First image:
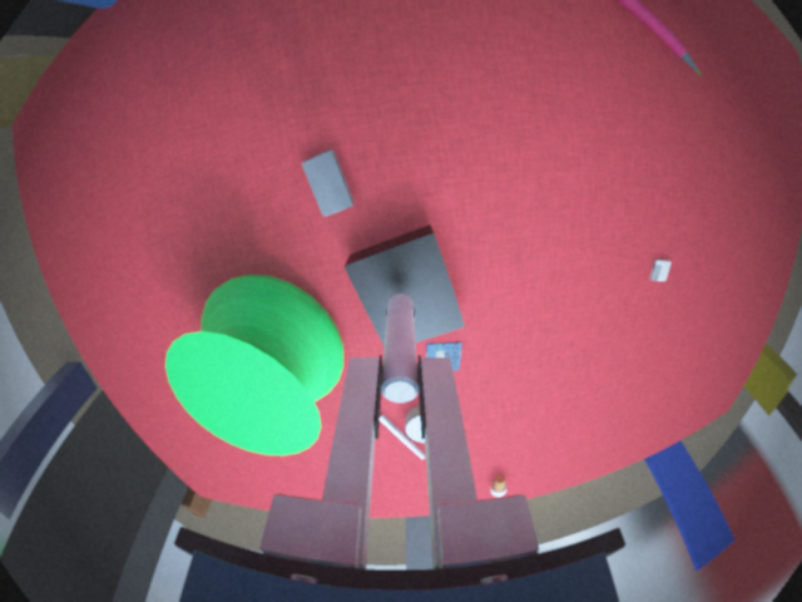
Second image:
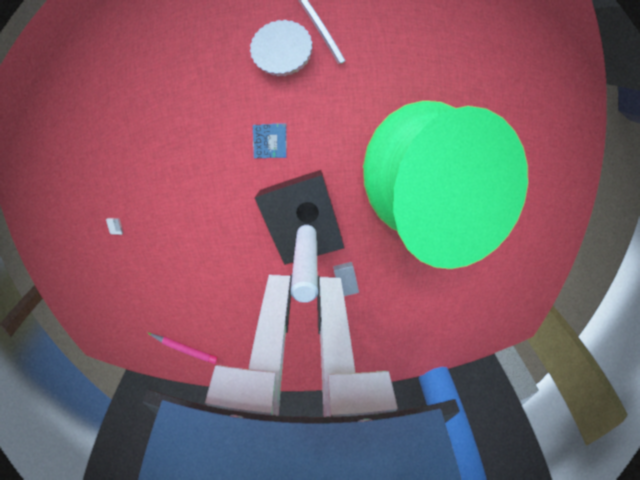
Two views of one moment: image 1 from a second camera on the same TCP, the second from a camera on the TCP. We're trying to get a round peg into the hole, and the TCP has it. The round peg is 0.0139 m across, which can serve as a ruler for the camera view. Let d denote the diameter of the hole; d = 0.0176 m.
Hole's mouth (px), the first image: (400, 312)
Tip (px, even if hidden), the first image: (400, 303)
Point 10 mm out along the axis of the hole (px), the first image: (400, 321)
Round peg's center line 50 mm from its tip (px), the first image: (400, 360)
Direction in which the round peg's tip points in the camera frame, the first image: [0.00, -0.47, 0.88]
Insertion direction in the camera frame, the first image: [0.00, -0.47, 0.88]
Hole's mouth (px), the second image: (307, 212)
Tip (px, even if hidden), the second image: (306, 232)
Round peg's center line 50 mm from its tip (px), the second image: (305, 272)
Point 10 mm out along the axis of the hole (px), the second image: (307, 217)
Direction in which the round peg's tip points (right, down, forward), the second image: [-0.03, -0.48, 0.88]
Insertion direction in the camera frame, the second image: [-0.03, -0.48, 0.88]
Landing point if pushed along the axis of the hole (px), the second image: (307, 227)
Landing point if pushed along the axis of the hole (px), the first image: (400, 295)
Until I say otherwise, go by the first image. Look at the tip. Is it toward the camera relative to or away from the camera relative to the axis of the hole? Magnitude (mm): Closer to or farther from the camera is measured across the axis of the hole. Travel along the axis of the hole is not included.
Toward, 12.2 mm
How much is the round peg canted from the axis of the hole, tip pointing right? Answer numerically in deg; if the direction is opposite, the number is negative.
0
